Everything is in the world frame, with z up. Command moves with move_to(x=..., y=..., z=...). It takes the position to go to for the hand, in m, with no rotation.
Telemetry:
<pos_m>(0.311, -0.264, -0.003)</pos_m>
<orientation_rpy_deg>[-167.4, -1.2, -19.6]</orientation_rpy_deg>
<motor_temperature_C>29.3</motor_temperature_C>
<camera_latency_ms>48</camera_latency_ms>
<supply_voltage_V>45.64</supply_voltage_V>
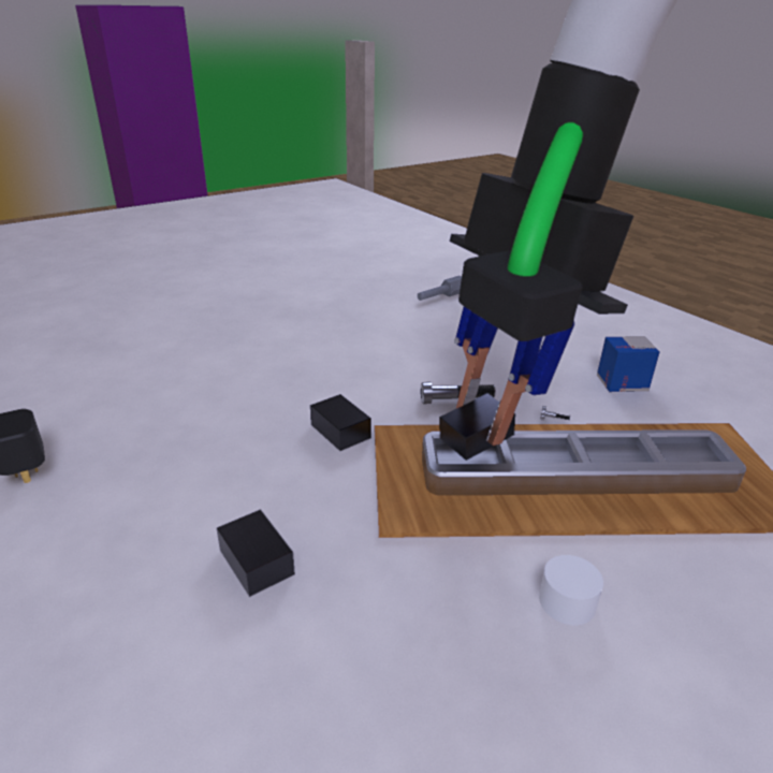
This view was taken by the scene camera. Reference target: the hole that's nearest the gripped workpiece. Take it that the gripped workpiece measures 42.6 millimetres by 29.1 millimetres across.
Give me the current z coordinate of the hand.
-0.003
